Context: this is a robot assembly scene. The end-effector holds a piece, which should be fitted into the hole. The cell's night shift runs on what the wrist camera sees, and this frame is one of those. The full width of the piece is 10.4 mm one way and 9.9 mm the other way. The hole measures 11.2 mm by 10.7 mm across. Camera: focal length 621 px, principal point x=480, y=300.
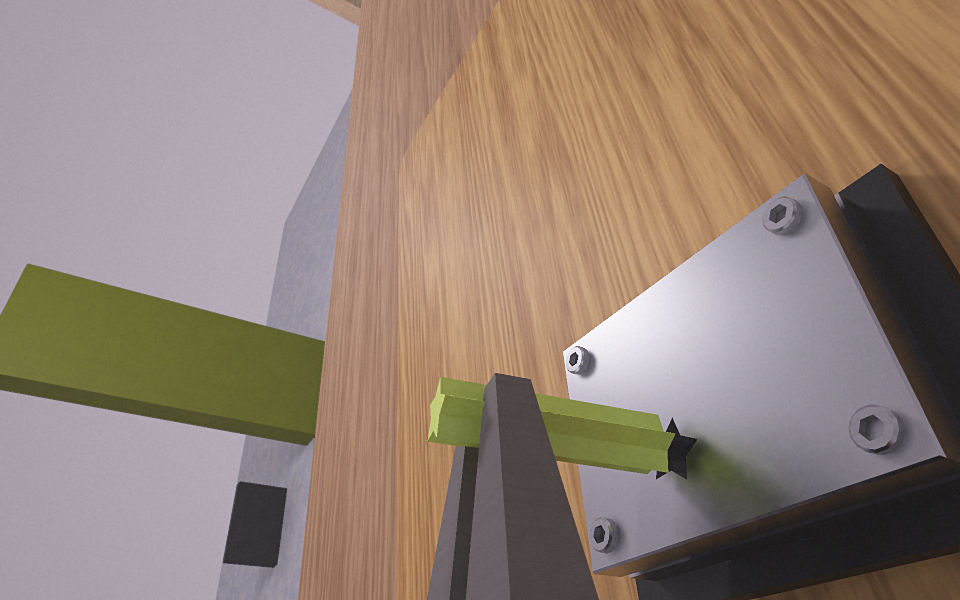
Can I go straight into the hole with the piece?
Not yet. Swing the piece's rear end 4 degrees up in the image and 14 degrees toward the camera, pivoting on its tip. Then push it straight in.
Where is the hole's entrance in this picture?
x=671, y=451
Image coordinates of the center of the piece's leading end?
x=657, y=446
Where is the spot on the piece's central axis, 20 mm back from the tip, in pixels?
x=549, y=429
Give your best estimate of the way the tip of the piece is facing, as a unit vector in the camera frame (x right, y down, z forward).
[0.95, 0.20, 0.24]
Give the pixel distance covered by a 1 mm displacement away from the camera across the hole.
4.5
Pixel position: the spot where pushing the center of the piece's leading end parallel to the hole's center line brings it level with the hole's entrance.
x=671, y=450
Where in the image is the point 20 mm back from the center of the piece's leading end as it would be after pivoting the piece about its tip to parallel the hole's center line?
x=565, y=424
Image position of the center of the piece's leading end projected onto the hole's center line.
x=658, y=448
